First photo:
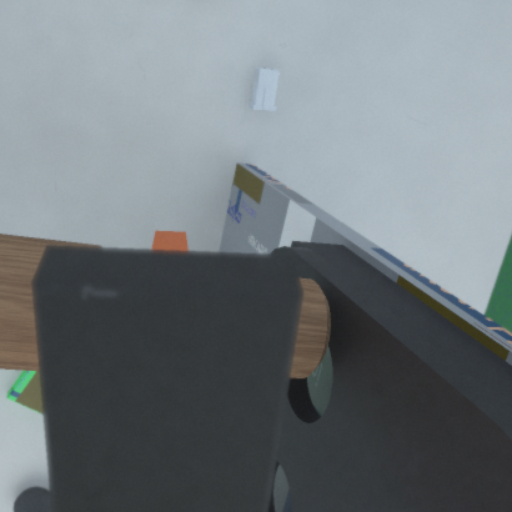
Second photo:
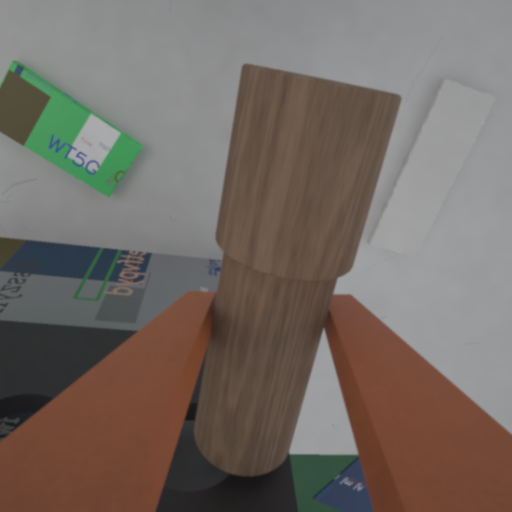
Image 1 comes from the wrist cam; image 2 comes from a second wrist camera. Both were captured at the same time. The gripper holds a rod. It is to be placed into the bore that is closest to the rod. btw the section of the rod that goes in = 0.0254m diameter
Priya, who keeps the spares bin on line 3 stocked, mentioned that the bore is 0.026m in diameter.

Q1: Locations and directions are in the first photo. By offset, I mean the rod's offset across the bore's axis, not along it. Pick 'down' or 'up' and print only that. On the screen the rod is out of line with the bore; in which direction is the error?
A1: up
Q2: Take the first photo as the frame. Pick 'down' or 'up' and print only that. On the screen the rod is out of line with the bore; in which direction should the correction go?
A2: down
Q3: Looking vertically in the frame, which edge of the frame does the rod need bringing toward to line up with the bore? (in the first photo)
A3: The bottom edge
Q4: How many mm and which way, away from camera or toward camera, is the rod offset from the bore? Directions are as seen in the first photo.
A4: 6 mm toward the camera.
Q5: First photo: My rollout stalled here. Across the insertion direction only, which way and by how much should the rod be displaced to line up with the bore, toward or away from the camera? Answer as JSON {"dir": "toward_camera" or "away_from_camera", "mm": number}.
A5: {"dir": "away_from_camera", "mm": 6}
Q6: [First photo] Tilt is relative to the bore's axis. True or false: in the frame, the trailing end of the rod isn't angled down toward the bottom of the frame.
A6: True
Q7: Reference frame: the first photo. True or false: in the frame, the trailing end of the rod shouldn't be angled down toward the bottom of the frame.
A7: False
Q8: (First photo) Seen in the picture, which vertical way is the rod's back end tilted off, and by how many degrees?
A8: Up, 3°
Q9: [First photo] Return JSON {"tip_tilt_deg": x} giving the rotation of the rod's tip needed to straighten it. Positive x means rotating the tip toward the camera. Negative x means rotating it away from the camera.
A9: {"tip_tilt_deg": -2}
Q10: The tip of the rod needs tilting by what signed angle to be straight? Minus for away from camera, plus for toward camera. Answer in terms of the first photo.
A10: -2°
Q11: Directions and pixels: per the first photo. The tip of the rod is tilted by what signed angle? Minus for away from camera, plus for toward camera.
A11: +2°
